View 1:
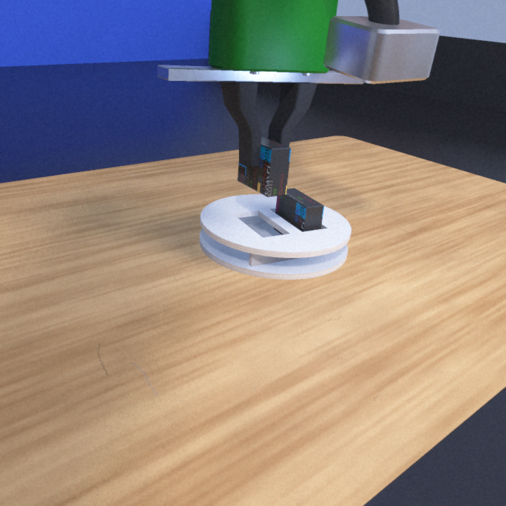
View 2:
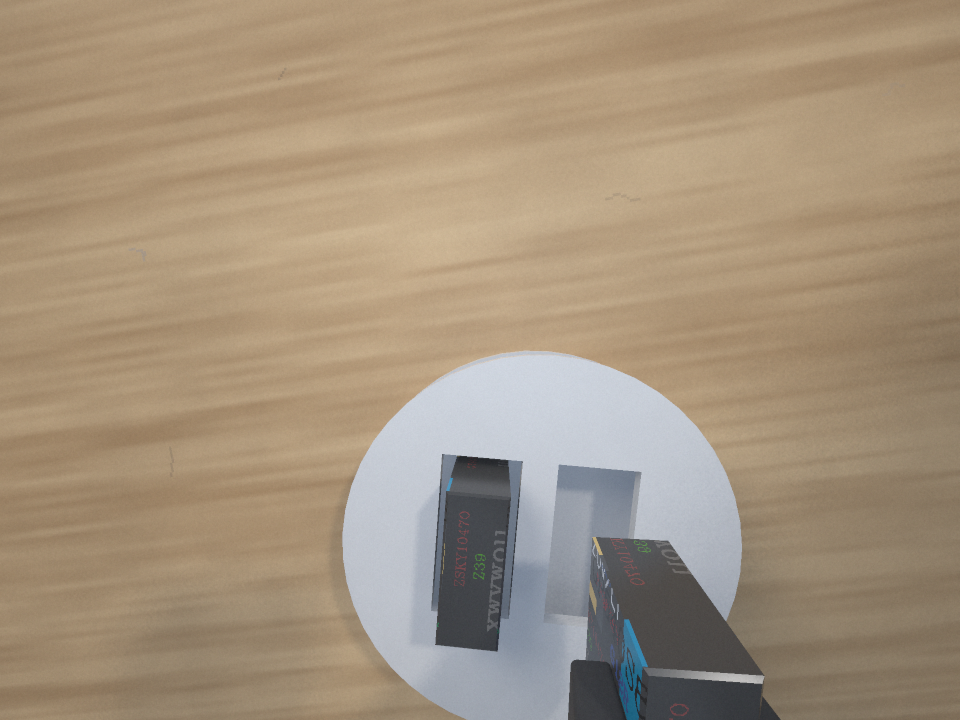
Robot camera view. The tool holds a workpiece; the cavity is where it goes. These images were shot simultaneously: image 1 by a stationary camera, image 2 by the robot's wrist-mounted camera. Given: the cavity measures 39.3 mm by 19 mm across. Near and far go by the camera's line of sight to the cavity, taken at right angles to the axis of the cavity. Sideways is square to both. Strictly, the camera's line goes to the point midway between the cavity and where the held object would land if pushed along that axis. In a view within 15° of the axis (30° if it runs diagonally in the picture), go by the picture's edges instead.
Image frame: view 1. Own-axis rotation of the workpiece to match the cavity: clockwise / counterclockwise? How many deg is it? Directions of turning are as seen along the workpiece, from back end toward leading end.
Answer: 3° clockwise

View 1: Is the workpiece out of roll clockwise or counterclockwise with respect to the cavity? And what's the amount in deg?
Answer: 3° counterclockwise

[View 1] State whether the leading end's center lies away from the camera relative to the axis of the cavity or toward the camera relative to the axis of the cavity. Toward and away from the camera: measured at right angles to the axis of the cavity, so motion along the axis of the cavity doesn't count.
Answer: away

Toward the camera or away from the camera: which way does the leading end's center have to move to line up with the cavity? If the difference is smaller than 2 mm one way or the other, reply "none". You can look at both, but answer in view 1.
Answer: none

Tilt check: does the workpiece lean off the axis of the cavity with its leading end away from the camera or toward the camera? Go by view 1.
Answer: toward

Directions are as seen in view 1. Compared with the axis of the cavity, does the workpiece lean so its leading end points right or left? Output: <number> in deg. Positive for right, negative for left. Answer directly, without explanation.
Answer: 0

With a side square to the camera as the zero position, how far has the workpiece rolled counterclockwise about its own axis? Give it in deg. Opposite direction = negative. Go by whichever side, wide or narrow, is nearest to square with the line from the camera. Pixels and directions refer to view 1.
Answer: 34
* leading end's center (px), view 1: [261, 188]
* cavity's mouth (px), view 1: [260, 223]
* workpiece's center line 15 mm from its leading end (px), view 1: [263, 163]
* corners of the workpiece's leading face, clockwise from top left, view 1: [238, 181], [255, 180], [284, 195], [267, 197]
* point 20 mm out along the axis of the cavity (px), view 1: [263, 192]
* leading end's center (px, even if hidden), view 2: [623, 623]
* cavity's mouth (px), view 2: [591, 549]
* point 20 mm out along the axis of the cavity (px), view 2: [615, 607]
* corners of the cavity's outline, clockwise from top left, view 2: [558, 464], [641, 471], [622, 631], [543, 622]
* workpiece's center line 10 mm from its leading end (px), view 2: [641, 671]
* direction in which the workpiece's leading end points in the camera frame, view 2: [0.06, -0.12, 0.99]
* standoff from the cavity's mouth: 22.1 mm
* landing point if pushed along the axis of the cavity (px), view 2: [594, 555]
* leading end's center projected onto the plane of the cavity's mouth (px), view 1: [257, 222]
